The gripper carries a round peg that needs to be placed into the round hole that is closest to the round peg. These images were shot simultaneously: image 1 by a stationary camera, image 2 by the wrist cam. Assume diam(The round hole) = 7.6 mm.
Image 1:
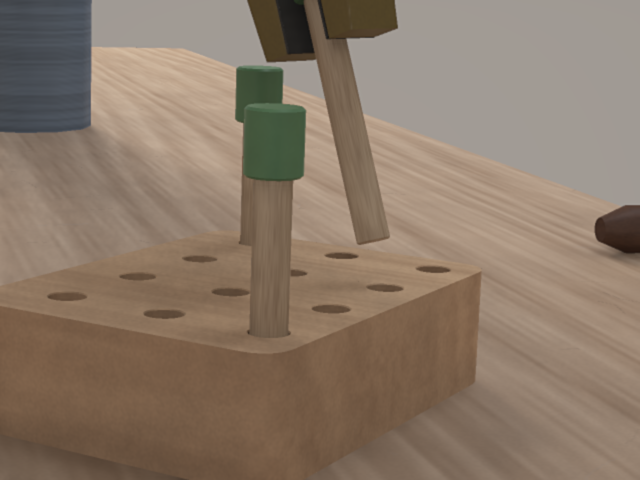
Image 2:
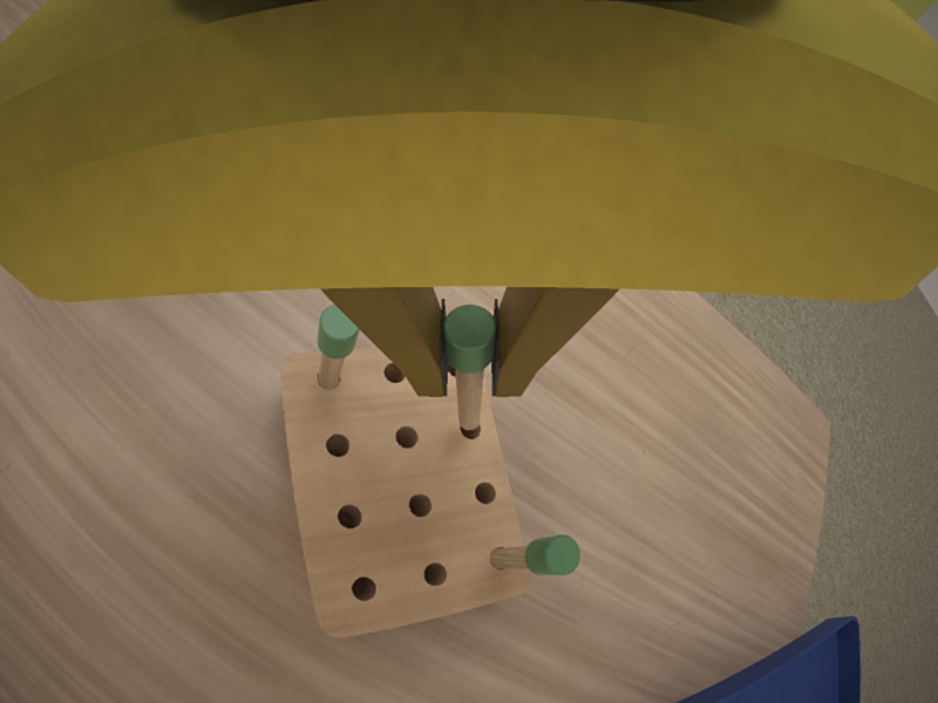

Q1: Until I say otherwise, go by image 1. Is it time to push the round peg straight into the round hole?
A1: No. Swing the round peg's tail end 15 deg to the right and 13 deg nearer to the camera, pivoting on its tip. Shift the round peg 2.8 mm to the right and 2.5 mm nearer to the camera. Then guide it straight in.
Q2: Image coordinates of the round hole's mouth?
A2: (385, 287)
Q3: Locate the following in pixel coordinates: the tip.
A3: (373, 241)
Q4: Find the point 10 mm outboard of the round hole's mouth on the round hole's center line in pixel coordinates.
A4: (387, 240)
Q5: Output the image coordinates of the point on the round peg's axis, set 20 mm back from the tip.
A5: (353, 147)
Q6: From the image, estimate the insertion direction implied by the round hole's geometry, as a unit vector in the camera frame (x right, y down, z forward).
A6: [-0.04, 0.98, 0.20]
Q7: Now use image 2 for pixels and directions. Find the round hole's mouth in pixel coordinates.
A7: (470, 428)
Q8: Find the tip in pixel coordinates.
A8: (469, 420)
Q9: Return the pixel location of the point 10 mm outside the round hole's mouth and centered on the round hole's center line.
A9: (481, 420)
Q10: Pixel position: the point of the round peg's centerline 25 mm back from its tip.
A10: (469, 393)
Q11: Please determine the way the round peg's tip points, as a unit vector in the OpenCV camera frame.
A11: [0.00, 0.43, 0.90]
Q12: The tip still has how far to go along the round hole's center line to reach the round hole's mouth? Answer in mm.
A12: 9.1 mm
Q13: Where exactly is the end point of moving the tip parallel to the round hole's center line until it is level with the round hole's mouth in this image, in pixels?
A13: (460, 427)
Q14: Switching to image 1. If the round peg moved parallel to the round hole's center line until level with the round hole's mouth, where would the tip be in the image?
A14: (372, 284)
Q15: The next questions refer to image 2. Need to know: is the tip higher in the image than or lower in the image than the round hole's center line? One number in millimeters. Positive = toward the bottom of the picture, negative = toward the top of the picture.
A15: -0.1
